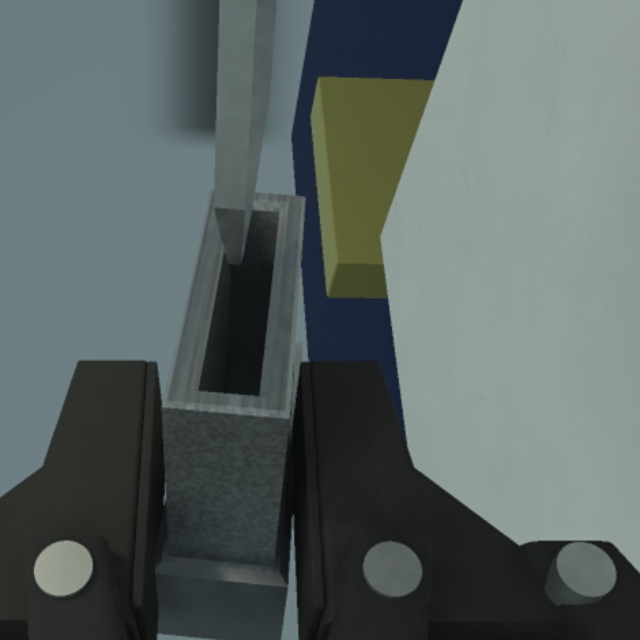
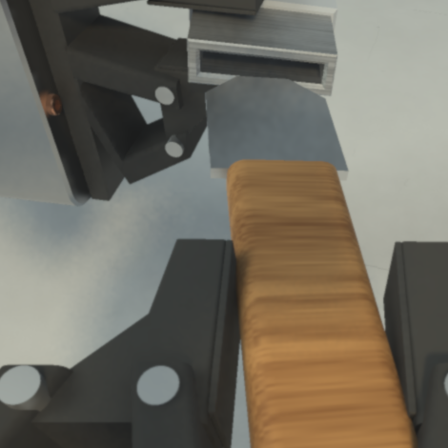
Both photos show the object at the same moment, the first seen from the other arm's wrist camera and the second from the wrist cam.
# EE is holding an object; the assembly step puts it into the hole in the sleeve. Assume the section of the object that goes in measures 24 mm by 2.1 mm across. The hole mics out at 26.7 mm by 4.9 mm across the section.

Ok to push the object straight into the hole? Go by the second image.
Not yet. Swing the object's tail end 5.9° left, pivoting on its tip. Then push it straight in.

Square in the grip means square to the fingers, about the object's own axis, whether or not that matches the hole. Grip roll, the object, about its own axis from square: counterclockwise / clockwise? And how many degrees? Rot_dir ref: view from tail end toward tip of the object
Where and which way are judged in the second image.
Clockwise, 7.6°
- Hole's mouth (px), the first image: [244, 283]
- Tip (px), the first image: [241, 232]
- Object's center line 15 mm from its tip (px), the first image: [251, 47]
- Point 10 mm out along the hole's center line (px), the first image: [248, 183]
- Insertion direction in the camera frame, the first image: [-0.03, 0.70, 0.71]
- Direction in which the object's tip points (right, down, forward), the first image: [-0.04, 0.77, 0.64]
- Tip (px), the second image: [262, 79]
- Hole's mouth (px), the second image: [262, 69]
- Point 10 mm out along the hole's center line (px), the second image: [262, 93]
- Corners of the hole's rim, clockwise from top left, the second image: [199, 52], [324, 65], [321, 86], [199, 73]
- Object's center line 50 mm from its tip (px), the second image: [295, 246]
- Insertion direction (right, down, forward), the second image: [-0.08, -0.73, 0.68]
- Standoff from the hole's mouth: 5.3 mm
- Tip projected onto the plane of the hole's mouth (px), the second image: [262, 67]
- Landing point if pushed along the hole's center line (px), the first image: [239, 283]
